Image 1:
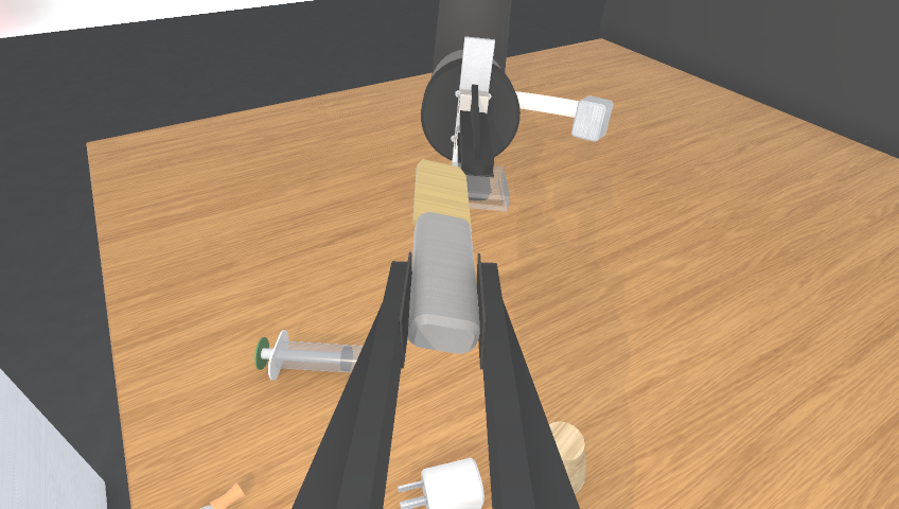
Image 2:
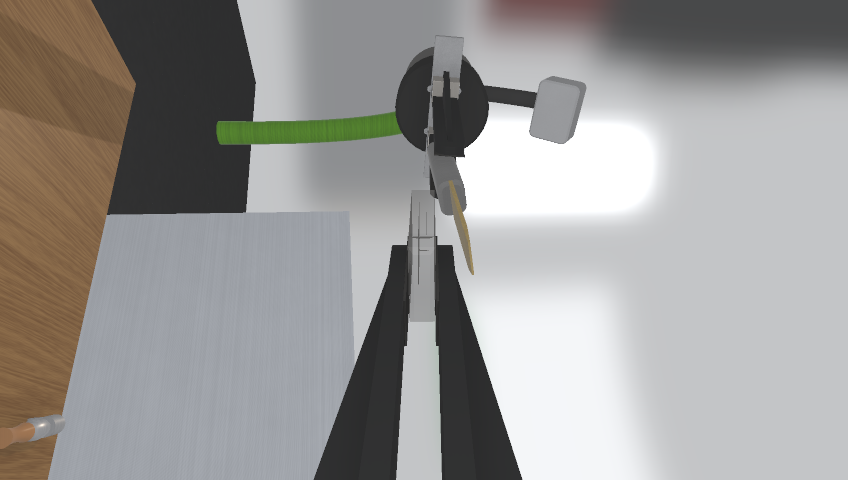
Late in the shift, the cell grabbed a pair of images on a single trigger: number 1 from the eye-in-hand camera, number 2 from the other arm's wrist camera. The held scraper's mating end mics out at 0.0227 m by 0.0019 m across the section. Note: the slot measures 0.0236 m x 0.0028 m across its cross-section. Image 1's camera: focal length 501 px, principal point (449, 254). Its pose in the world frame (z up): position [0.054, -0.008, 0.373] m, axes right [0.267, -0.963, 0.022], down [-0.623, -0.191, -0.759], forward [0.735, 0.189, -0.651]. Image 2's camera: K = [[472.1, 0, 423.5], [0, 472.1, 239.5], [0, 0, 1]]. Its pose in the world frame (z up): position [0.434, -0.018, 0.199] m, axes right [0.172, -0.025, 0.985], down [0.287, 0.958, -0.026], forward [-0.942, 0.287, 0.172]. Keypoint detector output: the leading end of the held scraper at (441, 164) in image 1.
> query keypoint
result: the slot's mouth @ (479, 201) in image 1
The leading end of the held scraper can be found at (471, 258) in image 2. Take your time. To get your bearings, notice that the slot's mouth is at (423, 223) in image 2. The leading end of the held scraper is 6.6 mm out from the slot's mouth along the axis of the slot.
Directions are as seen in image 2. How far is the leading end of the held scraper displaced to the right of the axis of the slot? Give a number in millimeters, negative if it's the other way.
18.6

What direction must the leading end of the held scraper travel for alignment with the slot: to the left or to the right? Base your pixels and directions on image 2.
Left

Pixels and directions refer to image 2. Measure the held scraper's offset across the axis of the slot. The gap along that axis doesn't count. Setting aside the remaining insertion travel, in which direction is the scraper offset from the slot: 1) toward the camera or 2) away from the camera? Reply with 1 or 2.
2

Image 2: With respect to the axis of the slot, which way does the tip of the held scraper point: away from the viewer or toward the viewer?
Away

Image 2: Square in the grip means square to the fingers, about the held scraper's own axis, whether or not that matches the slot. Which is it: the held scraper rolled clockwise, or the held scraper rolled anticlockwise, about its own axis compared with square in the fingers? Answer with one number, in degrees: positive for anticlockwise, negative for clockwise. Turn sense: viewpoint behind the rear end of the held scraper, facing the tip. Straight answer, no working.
-14

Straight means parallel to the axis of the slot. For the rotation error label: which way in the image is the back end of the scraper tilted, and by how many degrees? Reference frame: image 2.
Left, 6°

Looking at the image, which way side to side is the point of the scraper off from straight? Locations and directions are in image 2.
Right

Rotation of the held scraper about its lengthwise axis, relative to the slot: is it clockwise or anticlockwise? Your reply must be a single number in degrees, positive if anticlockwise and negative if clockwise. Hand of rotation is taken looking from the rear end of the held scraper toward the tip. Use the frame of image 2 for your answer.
-9
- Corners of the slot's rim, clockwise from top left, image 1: (456, 197), (503, 201), (502, 206), (455, 202)
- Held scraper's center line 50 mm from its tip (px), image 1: (442, 223)
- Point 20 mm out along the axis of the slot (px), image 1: (481, 220)
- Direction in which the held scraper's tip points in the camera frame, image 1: [-0.02, -0.60, 0.80]
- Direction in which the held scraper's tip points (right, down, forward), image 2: [0.10, 0.55, -0.83]
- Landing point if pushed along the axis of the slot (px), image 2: (472, 267)
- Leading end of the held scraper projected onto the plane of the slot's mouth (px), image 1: (441, 159)

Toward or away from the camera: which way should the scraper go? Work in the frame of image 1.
Away from the camera

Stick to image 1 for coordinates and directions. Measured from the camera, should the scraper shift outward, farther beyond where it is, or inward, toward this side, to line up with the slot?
Outward

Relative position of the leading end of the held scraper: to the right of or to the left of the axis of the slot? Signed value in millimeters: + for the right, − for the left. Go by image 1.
-18.0

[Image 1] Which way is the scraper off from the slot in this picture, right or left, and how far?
Left, 18.0 mm
